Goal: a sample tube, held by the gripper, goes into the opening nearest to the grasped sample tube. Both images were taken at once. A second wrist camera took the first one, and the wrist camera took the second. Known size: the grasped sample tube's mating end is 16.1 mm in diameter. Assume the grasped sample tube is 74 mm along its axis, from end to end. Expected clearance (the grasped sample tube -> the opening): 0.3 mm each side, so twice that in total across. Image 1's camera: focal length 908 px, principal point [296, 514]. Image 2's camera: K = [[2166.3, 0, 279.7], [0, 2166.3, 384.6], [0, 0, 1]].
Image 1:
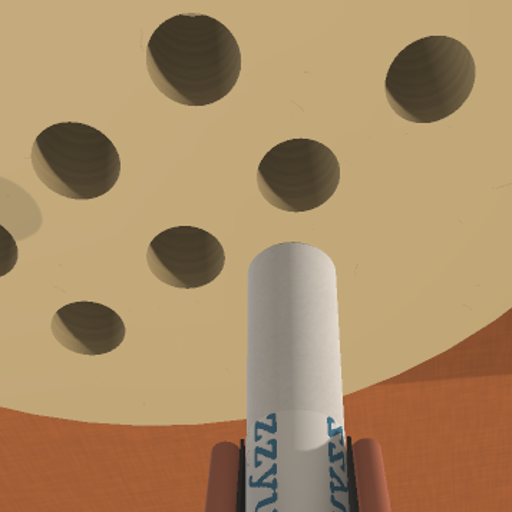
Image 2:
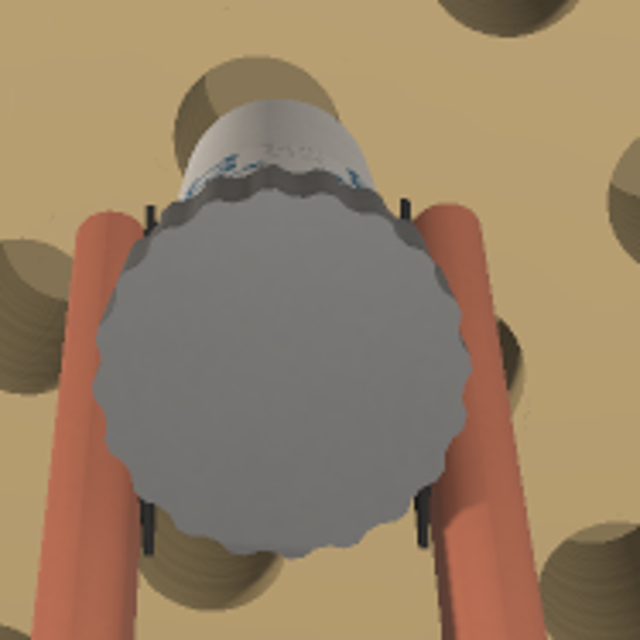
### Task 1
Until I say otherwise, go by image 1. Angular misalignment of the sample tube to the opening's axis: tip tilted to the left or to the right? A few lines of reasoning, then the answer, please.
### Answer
Tip at [291, 271]
30 mm back along its center line: [294, 405]
If it were straight, that would be at [306, 391]
The difference has a component of 13.8 px to the left
At about 6.03 px/mm, that's 13.8 / 6.03 = 2.3 mm
Its tail end leans asin(2.3 / 30) = 4° that way, so its tip points to the right
Answer: Right

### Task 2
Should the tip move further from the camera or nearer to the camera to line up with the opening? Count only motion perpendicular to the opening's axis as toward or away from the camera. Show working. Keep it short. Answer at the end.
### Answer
Image 1: tip at [291, 271], opening at [298, 176]
Image 2: tip at [277, 190], opening at [257, 140]
Let g be the gap along the axis, d the offset away from image 1's camera, and s the offset to the right in image 1
s ≈ -3.7 mm
In image 1 it looks 15.9 mm out along the axis: 0.57 g + 0.82 d + 0.01 s = 15.9
In image 2 it looks 3.6 mm out along the axis: 0.23 g - 0.89 d + 0.39 s = 3.6
Solving: g = 26.3 mm, d = 1.1 mm
Answer: Nearer

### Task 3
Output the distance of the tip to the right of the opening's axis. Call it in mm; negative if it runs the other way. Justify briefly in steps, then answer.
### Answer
Tip at [291, 271], opening at [298, 176]
Gap along the axis ≈ 26.3 mm
Pushed straight in, it lands at [280, 184]
Its miss has a component of 18.6 px to the left
Scale that way ≈ 5.03 px/mm
Offset = 18.6 / 5.03 = 3.7 mm
Answer: -3.7

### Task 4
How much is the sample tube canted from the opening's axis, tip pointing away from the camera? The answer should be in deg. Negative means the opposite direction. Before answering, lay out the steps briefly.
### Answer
Tip at [291, 271]
30 mm back along its center line: [294, 405]
If it were straight, that would be at [306, 391]
The difference has a component of 12.8 px further from the camera
At about 4.07 px/mm, that's 12.8 / 4.07 = 3.1 mm
Its tail end leans asin(3.1 / 30) = 6° that way, so its tip points nearer to the camera
Answer: -6
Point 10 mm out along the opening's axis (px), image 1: [303, 207]
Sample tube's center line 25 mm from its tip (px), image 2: [278, 235]
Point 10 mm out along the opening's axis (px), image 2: [250, 164]
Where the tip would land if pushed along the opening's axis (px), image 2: [293, 125]

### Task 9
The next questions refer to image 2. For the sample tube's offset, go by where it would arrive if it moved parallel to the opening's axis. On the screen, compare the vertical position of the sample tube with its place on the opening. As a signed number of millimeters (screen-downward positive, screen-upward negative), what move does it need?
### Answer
+1.6 mm

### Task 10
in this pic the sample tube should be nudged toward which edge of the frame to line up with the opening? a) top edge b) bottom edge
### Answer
b
